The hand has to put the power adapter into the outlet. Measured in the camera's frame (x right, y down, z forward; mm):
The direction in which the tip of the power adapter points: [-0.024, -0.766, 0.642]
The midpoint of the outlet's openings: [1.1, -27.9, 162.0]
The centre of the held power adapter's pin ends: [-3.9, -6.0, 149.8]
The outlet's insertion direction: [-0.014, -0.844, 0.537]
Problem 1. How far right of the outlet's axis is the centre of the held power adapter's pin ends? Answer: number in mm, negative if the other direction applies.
-5
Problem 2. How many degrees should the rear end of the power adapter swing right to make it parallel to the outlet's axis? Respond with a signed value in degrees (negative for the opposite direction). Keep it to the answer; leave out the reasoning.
-1
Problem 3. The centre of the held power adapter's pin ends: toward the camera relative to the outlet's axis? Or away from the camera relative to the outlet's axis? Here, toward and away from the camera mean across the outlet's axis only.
away
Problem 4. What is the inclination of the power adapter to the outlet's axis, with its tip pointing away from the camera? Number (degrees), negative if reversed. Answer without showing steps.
8
